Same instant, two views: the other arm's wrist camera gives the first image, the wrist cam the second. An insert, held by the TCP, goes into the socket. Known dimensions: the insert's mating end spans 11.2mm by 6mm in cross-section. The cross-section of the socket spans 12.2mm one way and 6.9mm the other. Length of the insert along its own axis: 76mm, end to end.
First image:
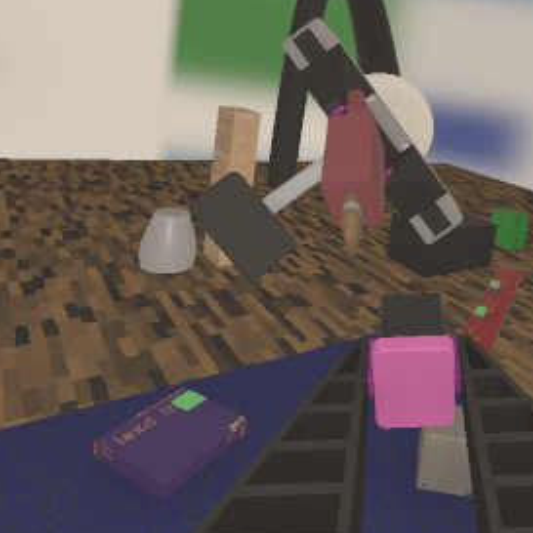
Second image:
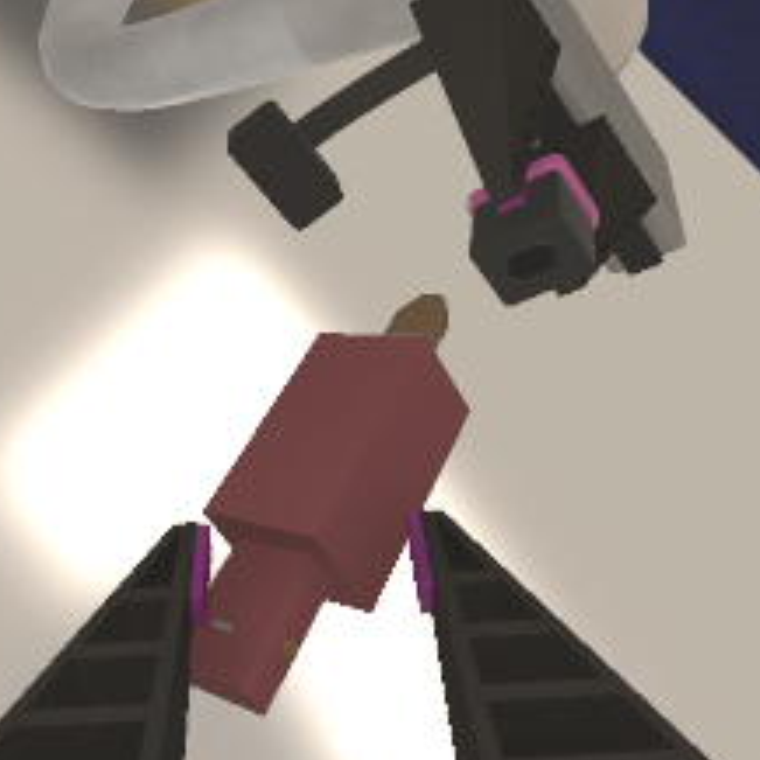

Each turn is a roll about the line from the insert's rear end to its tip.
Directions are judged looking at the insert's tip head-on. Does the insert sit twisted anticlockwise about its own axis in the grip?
no

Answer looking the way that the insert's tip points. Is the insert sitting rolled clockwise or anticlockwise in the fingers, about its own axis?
anticlockwise

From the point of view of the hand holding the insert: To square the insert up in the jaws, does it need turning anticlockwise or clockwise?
clockwise
